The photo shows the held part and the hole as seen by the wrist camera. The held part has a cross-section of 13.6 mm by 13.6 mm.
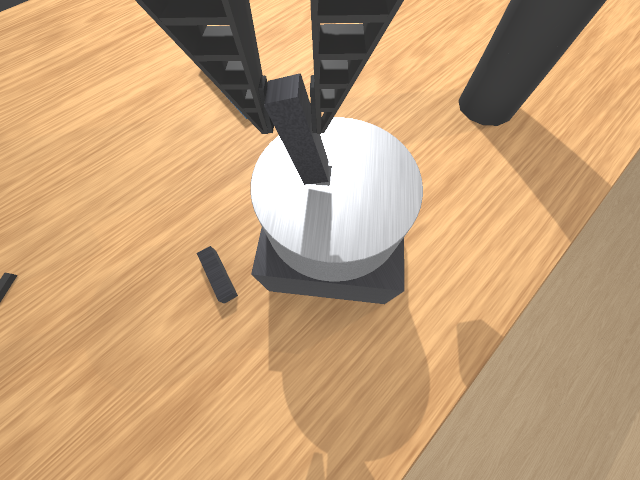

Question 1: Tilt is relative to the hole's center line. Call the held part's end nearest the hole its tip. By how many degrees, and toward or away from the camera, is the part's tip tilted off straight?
1.7 degrees, toward the camera.
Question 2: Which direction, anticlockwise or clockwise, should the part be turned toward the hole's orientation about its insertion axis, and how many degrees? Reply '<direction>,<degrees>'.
clockwise,5.2
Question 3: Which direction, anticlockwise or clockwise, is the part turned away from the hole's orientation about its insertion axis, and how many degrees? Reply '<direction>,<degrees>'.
anticlockwise,5.2
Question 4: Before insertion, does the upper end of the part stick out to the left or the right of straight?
left
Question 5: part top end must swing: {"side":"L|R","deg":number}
{"side":"R","deg":12.8}
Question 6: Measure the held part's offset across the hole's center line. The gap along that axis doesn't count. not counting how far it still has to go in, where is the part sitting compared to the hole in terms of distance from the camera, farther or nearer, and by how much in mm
nearer, 6.8 mm
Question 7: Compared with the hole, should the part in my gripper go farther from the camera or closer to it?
It should go farther from the camera.
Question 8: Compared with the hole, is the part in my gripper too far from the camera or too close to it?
It's too close to the camera.
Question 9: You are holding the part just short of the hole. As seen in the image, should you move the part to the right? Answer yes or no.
Yes
